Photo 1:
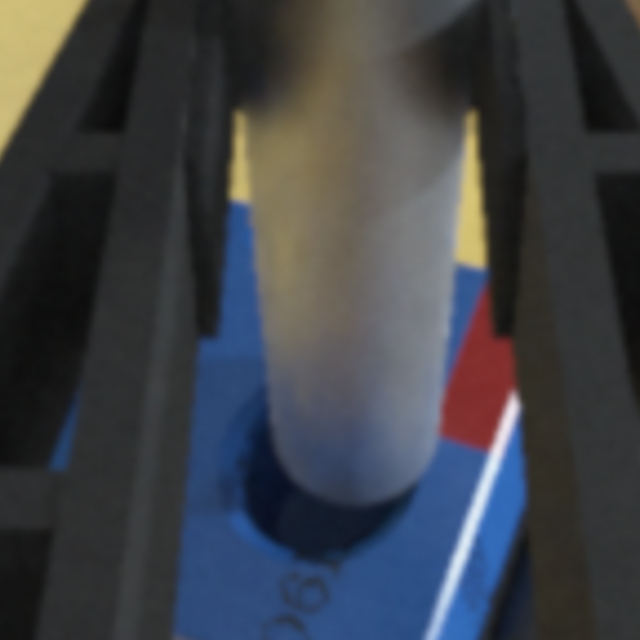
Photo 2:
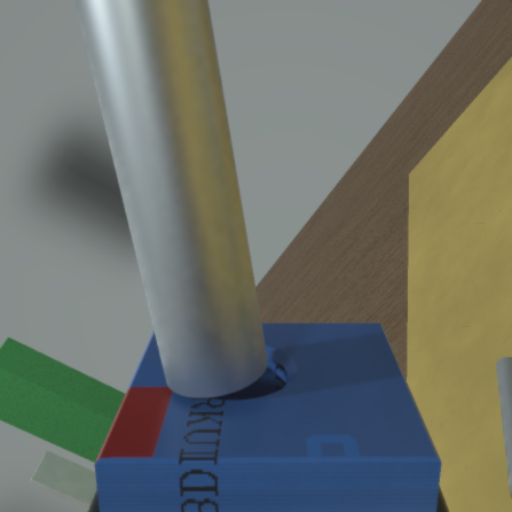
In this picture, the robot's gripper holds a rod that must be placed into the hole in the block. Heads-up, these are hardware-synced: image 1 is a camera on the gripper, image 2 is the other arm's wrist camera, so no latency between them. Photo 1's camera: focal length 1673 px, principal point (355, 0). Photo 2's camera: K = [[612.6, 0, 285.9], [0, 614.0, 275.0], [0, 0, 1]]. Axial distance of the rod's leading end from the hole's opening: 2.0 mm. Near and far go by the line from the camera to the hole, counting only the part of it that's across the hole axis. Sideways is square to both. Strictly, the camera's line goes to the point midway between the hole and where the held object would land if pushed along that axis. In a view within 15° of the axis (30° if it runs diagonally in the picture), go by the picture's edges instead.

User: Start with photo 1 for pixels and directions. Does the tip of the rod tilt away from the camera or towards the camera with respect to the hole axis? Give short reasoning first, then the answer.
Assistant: Tip at (355, 423)
50 mm back along its center line: (355, 143)
If it were straight, that would be at (246, 146)
The difference has a component of 35.9 px towards the camera
At about 11.76 px/mm, that's 35.9 / 11.76 = 3.1 mm
Its back end leans asin(3.1 / 50) = 4° that way, so its tip points away from the camera
Answer: Away
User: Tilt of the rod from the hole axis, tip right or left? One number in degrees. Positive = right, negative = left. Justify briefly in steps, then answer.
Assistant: Tip at (355, 423)
50 mm back along its center line: (355, 143)
If it were straight, that would be at (246, 146)
The difference has a component of 100.8 px right
At about 14.1 px/mm, that's 100.8 / 14.1 = 7.1 mm
Its back end leans asin(7.1 / 50) = 8° that way, so its tip points left
Answer: -8
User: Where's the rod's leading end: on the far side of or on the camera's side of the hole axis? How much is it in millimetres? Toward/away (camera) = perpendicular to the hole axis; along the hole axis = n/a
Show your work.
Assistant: Photo 1: tip at (355, 423), hole at (319, 461)
Photo 2: tip at (217, 368), hole at (235, 368)
Let g be the gap along the axis, d the offset away from photo 1's camera, and s the offset to the right in photo 1
s ≈ 4.6 mm
In photo 1 it looks 1.6 mm out along the axis: 0.4 g + 0.91 d - 0.03 s = 1.6
In photo 2 it looks 0.1 mm out along the axis: 0.89 g - 0.35 d - 0.3 s = 0.1
Solving: g = 2.1 mm, d = 1.0 mm
Answer: Far side, 1.0 mm
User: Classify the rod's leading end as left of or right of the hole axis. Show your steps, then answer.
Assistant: Tip at (355, 423), hole at (319, 461)
Gap along the axis ≈ 2.0 mm
Pushed straight in, it lands at (358, 431)
Its miss has a component of 48.2 px right
Scale that way ≈ 10.56 px/mm
Offset = 48.2 / 10.56 = 4.6 mm
Answer: Right
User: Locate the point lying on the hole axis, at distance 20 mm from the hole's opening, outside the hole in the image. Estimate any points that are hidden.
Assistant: (278, 373)
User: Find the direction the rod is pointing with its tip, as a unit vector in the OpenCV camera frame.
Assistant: [0.00, 0.60, 0.80]
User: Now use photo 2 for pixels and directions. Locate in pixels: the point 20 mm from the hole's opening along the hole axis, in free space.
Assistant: (233, 248)
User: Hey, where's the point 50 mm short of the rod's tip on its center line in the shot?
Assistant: (146, 17)
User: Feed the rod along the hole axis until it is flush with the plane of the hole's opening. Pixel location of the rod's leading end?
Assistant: (217, 380)
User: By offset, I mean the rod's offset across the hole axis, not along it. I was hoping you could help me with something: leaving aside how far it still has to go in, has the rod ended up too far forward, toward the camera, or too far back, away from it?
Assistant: forward
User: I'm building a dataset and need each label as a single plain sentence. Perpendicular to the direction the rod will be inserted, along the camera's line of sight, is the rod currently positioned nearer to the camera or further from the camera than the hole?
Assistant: It is positioned nearer to the camera.
